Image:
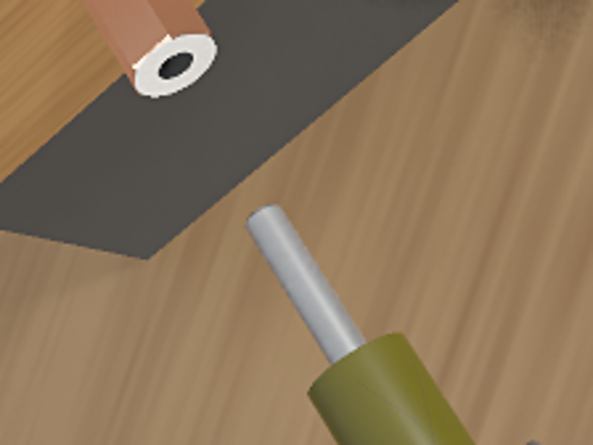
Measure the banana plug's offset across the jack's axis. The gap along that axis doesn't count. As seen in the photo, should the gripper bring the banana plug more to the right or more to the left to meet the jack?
It should bring it more to the right.

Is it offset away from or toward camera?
Toward

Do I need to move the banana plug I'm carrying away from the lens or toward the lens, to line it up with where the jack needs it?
I need to move it away from the lens.
